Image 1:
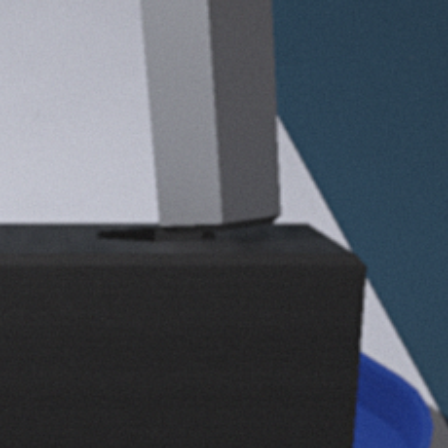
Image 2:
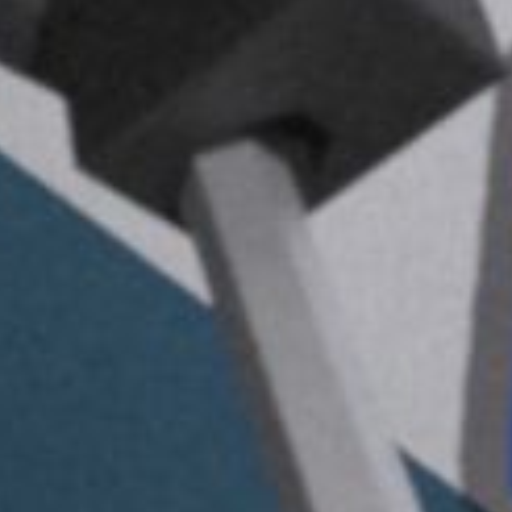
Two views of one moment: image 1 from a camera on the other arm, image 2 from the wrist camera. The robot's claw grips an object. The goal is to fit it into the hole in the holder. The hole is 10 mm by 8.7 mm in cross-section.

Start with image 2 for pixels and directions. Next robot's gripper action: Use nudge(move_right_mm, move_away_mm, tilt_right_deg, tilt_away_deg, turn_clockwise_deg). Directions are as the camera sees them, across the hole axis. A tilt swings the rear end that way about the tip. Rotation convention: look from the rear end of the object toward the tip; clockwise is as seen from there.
nudge(4.7, -1.1, -5, 2, -1)
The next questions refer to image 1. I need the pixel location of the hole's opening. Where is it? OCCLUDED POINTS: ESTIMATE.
(155, 234)
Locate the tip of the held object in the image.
(219, 225)
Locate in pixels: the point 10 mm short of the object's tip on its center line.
(208, 75)
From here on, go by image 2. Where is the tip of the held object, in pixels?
(230, 177)
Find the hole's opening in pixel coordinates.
(279, 150)
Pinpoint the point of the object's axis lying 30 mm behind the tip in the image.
(326, 447)
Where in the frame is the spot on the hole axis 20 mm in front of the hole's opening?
(326, 332)
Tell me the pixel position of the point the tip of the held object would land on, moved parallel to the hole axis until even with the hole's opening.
(229, 171)
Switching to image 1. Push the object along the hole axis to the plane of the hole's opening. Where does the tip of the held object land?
(218, 236)
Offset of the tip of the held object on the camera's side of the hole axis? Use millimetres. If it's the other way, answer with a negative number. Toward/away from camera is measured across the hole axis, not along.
1.4
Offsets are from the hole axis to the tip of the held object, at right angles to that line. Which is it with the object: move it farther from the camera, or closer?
Move it farther from the camera, 1.4 mm.
